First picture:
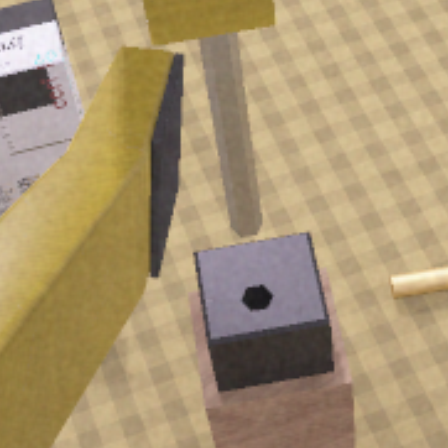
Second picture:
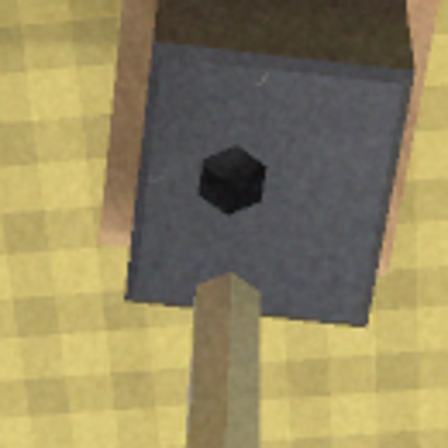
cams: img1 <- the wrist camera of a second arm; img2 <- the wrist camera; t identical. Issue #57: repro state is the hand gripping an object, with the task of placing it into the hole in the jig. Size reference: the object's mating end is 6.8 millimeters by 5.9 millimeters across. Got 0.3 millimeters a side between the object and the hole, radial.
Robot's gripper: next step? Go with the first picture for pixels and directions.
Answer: It's lined up and straight, so slide it straight in.
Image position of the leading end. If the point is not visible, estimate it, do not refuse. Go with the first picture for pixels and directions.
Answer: (247, 226)
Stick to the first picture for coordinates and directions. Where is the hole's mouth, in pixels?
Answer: (257, 297)
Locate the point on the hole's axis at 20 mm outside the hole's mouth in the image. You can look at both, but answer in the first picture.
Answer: (249, 246)
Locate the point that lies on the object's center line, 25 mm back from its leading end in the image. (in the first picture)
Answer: (235, 149)
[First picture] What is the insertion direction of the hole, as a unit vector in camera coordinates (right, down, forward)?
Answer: [0.06, 0.59, 0.80]
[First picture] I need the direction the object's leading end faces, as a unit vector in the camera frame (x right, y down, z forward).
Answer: [0.06, 0.59, 0.80]
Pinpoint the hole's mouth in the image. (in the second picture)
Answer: (232, 180)
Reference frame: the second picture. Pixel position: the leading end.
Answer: (226, 304)
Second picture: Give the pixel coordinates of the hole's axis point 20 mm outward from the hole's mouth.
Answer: (229, 266)
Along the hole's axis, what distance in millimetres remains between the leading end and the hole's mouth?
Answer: 27.6 mm
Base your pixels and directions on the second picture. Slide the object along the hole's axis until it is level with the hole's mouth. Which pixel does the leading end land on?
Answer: (230, 182)
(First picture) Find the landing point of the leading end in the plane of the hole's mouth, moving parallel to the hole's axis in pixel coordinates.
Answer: (258, 298)
